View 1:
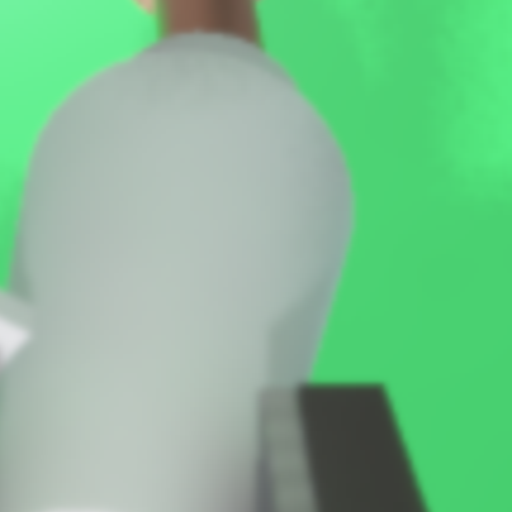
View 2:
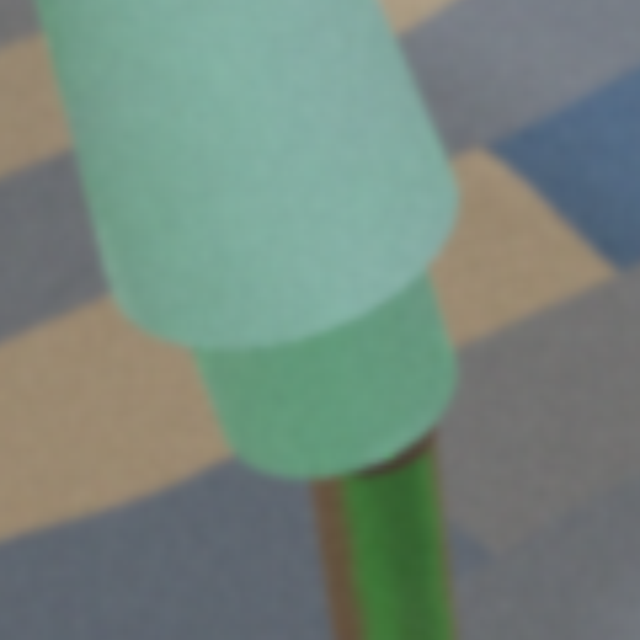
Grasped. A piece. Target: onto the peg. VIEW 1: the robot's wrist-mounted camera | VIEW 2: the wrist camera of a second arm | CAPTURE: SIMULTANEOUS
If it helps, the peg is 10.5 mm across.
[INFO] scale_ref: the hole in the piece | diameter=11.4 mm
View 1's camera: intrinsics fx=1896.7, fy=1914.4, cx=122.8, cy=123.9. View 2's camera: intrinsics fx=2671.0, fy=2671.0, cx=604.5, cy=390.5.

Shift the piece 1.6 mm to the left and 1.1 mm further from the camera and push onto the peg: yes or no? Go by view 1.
No. That move goes the wrong way. Swing the piece's back end 7 degrees to the right and 5 degrees further from the camera, pivoting on its leading end. Shift the piece 1.6 mm to the right and 1.1 mm further from the camera. Then slide it straight on.

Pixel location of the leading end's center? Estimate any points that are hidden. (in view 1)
[204, 133]

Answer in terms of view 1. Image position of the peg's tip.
[221, 122]

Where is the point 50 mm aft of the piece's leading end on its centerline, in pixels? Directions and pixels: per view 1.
[138, 418]

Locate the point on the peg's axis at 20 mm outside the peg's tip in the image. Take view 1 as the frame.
[235, 227]

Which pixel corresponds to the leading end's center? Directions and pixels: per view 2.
[339, 396]

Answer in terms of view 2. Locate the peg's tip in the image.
[369, 433]

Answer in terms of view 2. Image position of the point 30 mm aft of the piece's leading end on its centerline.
[231, 81]

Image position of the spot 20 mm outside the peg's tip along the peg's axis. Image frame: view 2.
[342, 225]

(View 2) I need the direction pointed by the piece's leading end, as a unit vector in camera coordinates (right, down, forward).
[0.19, 0.74, 0.64]

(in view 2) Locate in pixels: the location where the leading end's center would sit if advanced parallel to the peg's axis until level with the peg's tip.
[345, 437]

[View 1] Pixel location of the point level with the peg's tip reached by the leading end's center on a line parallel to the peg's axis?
[201, 113]

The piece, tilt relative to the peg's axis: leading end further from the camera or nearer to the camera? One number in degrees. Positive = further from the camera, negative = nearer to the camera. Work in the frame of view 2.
1
